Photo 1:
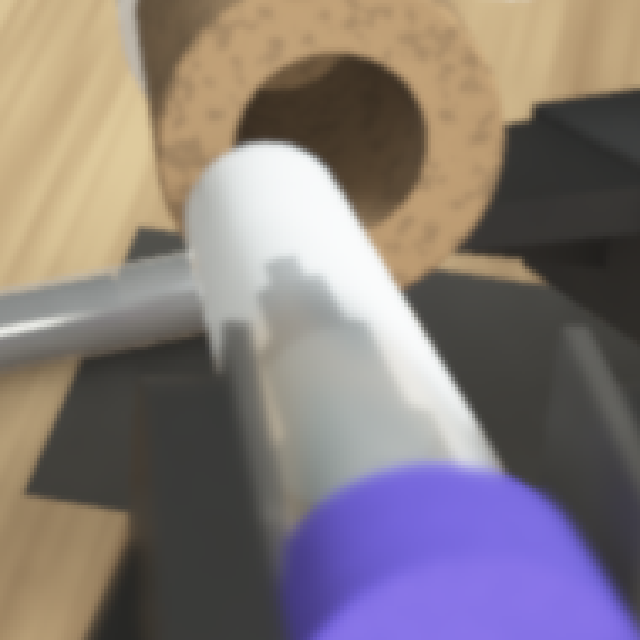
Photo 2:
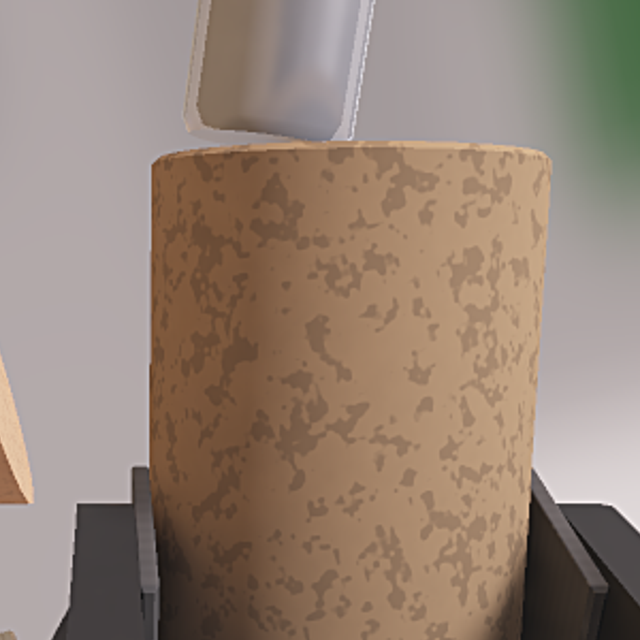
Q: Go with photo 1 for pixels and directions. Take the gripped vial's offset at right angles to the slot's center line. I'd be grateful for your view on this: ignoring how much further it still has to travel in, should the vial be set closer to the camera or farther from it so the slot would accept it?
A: closer
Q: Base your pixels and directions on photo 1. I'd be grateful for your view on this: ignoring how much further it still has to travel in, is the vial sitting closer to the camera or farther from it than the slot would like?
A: farther
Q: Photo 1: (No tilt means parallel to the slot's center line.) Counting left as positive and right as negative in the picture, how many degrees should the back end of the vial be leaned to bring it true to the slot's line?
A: 2°
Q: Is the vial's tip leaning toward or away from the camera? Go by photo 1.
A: It's leaning away from the camera.
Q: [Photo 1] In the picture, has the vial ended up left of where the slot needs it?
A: Yes
